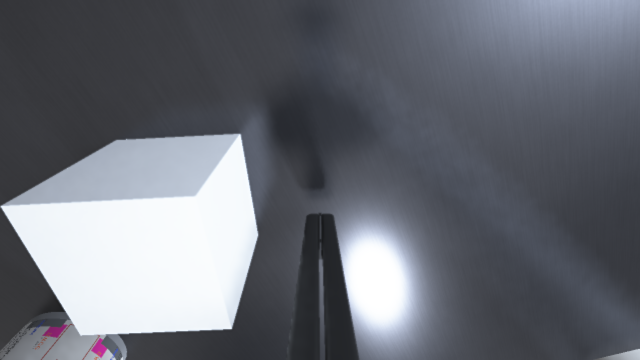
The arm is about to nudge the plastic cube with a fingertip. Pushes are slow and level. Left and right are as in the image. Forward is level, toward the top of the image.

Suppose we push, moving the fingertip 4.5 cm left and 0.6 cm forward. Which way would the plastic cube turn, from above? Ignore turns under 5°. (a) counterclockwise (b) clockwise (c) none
c
